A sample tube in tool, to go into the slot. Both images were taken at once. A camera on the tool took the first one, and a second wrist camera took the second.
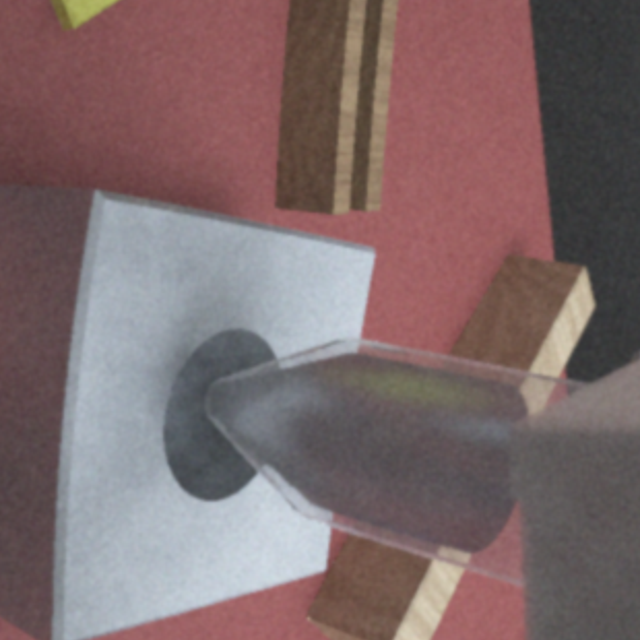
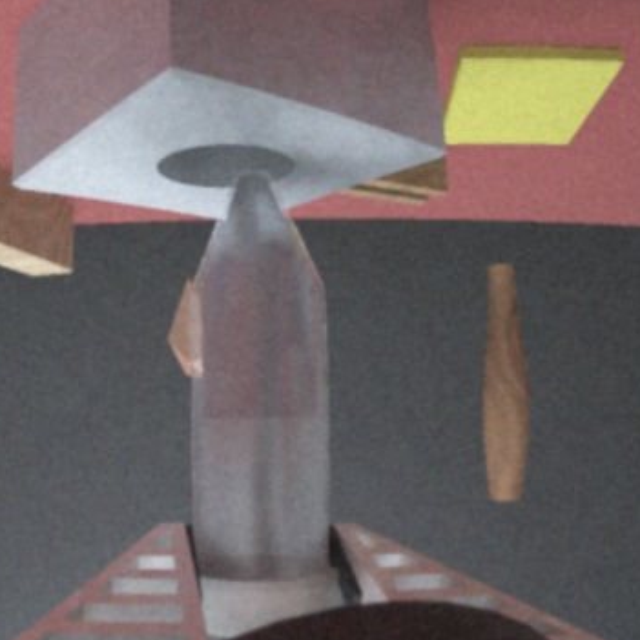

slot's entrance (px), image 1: (227, 416)
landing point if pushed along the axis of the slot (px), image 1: (209, 397)
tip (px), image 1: (219, 400)
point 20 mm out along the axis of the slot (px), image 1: (345, 449)
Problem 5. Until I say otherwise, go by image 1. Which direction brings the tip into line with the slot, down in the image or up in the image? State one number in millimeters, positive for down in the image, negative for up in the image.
2
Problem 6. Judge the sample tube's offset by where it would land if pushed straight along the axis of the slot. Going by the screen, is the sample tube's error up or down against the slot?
The error is up on the screen.
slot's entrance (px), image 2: (225, 167)
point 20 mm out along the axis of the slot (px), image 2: (228, 284)
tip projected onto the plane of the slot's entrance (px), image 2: (251, 164)
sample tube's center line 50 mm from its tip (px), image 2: (260, 481)
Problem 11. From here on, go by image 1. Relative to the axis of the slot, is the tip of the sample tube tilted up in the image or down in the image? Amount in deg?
down, 1 degree
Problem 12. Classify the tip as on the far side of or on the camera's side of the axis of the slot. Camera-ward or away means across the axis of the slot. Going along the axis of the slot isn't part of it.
camera's side
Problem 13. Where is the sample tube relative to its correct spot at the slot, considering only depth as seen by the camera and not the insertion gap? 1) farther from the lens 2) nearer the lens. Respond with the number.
2
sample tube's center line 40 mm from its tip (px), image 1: (491, 469)
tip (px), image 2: (252, 174)
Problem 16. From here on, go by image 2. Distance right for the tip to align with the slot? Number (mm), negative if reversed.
-4
